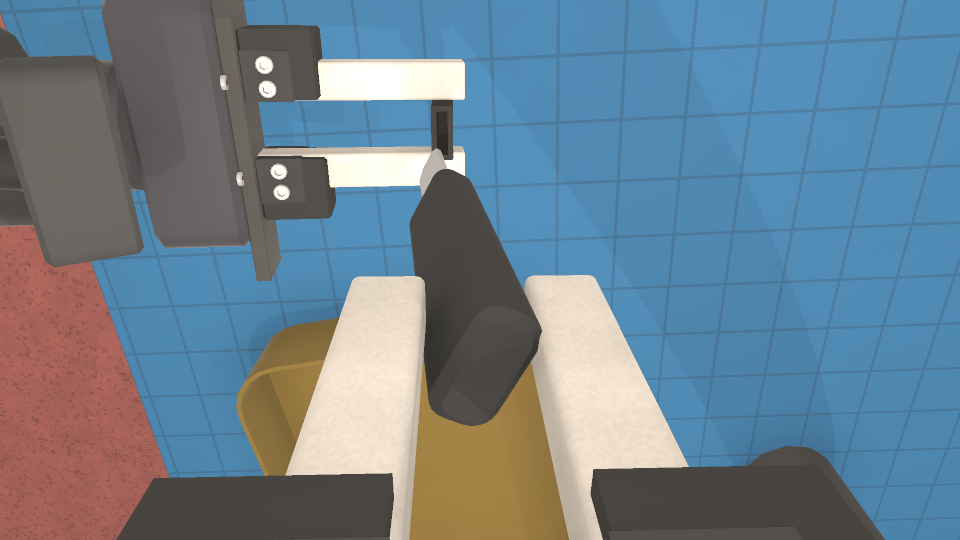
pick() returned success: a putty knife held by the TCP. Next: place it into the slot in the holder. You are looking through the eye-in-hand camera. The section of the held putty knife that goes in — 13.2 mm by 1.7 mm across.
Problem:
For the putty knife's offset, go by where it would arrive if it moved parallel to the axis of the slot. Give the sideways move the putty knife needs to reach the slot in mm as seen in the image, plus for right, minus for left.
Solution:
+5.3 mm

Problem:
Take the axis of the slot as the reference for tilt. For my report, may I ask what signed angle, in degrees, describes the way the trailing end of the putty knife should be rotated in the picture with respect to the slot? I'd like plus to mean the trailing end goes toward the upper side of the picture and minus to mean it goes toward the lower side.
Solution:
-2.0°

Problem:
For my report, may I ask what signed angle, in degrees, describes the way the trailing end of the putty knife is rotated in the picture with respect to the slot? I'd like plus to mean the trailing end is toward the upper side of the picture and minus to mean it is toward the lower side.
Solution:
+2.0°

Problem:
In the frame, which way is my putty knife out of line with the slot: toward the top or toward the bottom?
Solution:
bottom

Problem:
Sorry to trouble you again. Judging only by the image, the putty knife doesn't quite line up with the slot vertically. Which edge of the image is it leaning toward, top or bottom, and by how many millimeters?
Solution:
Bottom, 9.6 mm

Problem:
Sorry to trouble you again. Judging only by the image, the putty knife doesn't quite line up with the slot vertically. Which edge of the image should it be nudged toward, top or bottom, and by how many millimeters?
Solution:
Top, 9.6 mm

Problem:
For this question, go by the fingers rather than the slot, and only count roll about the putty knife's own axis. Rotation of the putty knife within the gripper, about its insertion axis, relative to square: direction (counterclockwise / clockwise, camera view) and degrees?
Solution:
clockwise, 28.3°

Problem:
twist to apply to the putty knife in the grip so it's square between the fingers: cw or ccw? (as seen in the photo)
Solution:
ccw

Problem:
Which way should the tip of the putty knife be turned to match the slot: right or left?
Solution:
Right

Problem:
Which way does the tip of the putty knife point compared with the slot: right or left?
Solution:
Left

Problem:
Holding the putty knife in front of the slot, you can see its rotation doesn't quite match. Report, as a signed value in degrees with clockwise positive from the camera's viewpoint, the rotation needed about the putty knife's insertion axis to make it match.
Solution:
-28.4 degrees

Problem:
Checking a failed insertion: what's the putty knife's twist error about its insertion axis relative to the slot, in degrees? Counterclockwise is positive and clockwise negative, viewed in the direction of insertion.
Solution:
-28.4°

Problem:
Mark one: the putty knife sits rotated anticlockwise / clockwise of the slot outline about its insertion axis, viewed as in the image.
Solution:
clockwise
